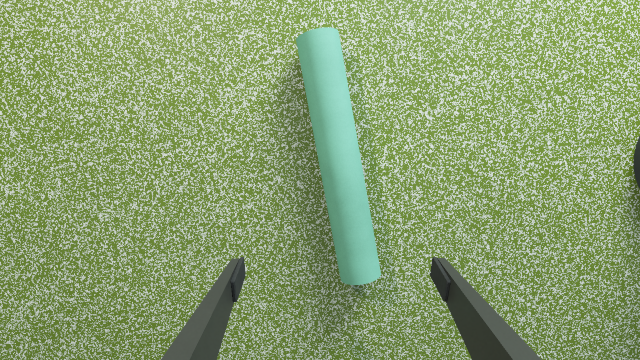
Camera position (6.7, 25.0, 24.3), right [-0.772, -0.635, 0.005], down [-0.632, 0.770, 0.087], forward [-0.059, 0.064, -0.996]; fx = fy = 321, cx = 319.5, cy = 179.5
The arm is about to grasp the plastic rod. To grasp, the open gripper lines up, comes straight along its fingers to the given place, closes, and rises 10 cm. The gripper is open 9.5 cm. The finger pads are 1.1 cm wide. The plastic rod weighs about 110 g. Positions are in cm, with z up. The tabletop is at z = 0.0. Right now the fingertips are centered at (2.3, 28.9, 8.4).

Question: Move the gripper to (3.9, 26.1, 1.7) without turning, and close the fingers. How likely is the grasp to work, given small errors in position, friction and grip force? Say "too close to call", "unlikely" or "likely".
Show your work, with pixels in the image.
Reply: Open fingertips: (272, 189) and (406, 189)
Their height above the table: 1.7 cm
Way in: clear.
The fingers overlap it by 1.5 cm from their tips.
Width at the pads: 3.0 cm
Once gripped, the pads press on it about 15° from head-on.
Weight: about 110 g
Center of mass: (339, 160)
The pads can hold that.
Answer: likely

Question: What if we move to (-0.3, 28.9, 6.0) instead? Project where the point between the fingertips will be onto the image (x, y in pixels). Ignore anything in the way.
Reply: (368, 278)

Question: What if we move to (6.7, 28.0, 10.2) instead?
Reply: (276, 205)

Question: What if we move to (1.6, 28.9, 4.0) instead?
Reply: (341, 248)
